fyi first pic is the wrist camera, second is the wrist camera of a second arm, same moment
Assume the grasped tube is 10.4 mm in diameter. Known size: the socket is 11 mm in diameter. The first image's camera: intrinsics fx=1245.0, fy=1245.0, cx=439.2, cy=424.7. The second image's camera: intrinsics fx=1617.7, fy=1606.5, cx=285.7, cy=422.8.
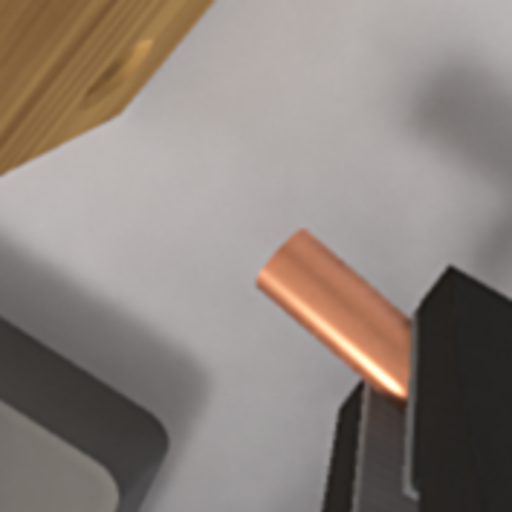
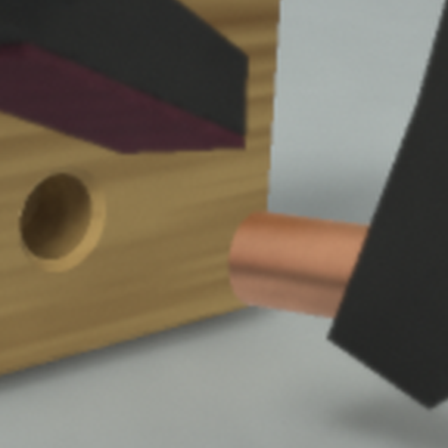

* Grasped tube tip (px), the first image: (281, 257)
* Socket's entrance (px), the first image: (116, 75)
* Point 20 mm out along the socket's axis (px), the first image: (222, 186)
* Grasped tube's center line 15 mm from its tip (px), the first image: (365, 330)
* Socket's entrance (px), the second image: (62, 219)
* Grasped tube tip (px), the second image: (256, 258)
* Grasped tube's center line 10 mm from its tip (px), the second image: (334, 269)
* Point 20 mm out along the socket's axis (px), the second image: (171, 263)
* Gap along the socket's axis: 32.3 mm
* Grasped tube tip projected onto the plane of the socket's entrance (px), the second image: (71, 187)
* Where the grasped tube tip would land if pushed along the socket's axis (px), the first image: (106, 75)

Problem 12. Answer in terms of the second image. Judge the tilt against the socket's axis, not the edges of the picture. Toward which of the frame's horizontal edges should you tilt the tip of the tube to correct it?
Toward the top edge

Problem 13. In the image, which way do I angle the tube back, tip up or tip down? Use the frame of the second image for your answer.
Tip up

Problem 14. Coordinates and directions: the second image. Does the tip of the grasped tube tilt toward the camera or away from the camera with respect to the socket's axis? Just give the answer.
Toward

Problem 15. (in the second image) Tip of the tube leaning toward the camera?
Yes
